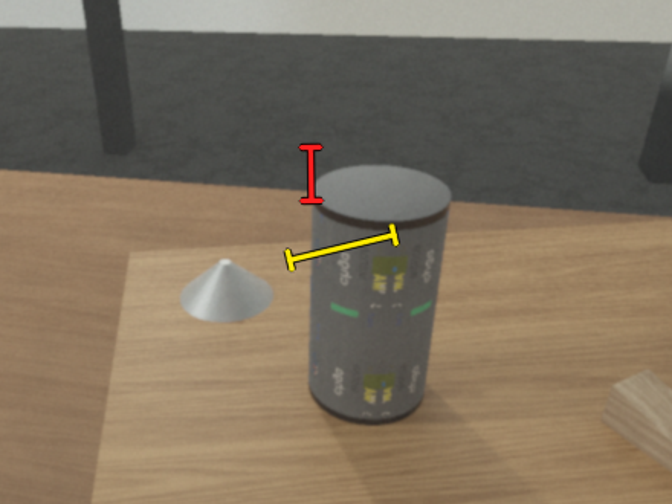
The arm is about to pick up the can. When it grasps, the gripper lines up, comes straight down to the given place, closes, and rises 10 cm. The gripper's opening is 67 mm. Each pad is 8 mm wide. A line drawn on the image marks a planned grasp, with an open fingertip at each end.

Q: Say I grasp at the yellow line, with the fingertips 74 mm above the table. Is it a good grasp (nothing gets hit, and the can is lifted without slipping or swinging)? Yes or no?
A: No
